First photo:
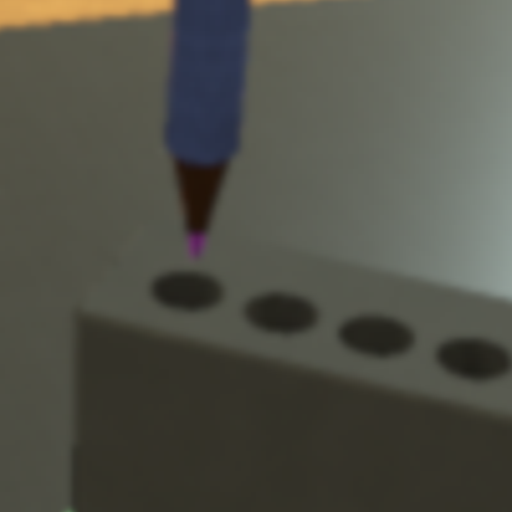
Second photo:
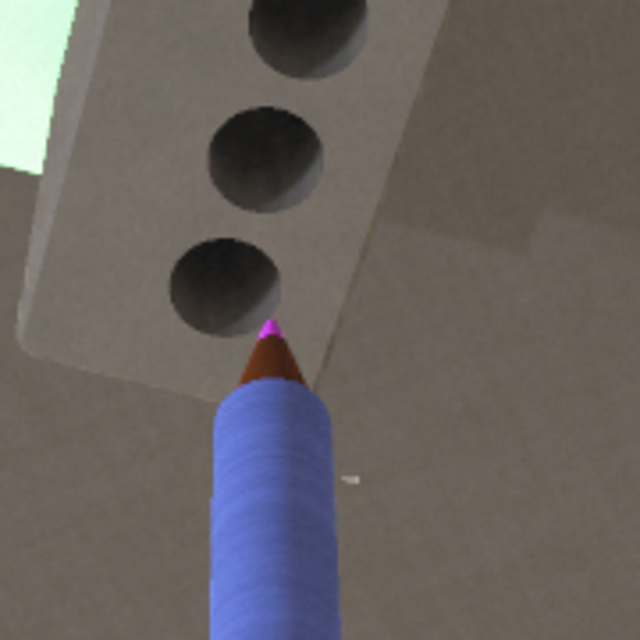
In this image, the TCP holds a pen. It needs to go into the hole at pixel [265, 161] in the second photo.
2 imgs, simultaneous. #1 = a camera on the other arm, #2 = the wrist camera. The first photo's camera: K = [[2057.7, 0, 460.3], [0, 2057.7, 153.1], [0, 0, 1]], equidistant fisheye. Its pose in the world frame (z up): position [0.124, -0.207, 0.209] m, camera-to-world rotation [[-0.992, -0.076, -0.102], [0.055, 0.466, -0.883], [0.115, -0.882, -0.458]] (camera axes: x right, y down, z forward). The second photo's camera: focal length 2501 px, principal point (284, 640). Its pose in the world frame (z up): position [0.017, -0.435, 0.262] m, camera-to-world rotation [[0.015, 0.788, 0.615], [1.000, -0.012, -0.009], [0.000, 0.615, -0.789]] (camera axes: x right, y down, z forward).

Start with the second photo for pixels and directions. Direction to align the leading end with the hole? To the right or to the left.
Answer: left

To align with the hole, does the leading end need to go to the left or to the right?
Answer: left

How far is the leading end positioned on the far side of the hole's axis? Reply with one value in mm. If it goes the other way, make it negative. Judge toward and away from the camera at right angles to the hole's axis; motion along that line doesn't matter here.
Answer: 11.8

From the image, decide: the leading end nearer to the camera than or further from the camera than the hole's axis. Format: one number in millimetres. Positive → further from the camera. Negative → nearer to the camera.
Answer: 11.8

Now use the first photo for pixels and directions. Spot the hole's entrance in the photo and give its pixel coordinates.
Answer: (281, 313)

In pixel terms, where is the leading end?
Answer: (195, 257)

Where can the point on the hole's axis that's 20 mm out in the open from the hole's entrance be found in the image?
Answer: (292, 181)

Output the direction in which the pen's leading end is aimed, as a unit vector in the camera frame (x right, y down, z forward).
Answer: [-0.12, 0.88, 0.47]

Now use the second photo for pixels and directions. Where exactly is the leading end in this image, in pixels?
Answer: (271, 323)

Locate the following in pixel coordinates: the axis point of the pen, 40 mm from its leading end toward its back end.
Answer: (274, 596)

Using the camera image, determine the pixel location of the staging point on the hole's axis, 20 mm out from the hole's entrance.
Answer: (264, 275)

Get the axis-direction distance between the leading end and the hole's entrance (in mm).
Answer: 7.8 mm

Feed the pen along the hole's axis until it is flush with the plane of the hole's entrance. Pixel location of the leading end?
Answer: (271, 279)

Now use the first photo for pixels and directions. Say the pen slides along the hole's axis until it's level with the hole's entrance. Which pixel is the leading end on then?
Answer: (192, 307)
